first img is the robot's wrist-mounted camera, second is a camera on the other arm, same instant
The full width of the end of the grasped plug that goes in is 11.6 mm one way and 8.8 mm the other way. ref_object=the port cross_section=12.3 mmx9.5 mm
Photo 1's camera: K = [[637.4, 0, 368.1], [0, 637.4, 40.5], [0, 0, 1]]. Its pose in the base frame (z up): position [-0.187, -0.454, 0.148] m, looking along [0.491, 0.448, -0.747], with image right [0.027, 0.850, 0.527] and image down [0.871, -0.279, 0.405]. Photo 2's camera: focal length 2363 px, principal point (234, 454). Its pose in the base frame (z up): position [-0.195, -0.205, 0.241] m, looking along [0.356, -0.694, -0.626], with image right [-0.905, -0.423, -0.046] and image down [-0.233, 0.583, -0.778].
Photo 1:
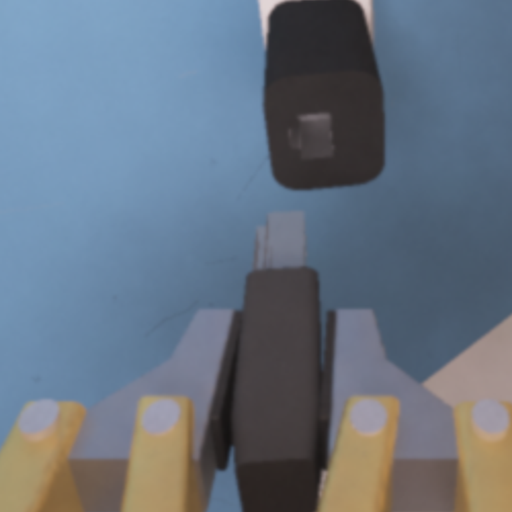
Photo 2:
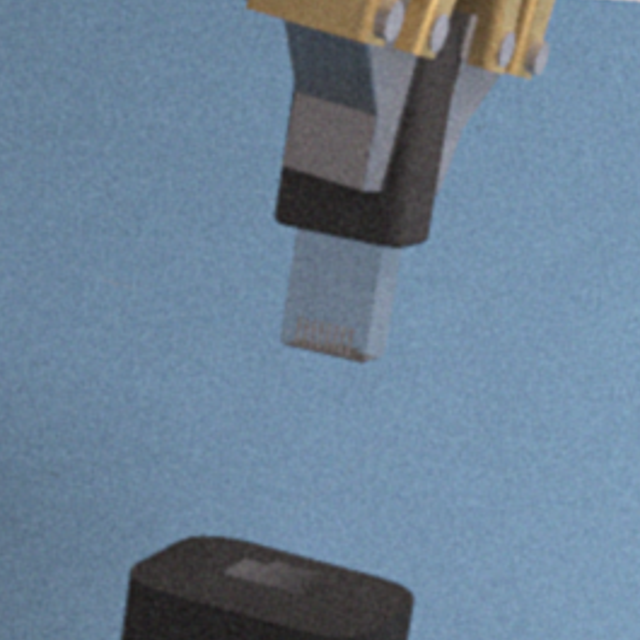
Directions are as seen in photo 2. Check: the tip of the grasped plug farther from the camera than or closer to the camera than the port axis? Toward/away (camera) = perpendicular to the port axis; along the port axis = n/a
Farther
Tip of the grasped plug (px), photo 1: (287, 233)
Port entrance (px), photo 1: (315, 136)
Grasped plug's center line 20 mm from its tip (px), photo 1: (283, 328)
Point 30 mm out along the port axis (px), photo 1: (321, 235)
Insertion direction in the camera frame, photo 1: [-0.11, -0.49, 0.87]
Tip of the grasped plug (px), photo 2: (331, 350)
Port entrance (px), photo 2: (277, 577)
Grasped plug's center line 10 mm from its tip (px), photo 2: (344, 272)
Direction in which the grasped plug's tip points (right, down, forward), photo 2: [-0.14, 0.96, 0.24]
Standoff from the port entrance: 28.7 mm
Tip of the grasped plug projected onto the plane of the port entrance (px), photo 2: (297, 566)
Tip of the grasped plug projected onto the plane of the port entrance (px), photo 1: (287, 138)
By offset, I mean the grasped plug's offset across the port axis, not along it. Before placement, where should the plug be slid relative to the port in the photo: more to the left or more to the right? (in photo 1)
It should be slid more to the right.
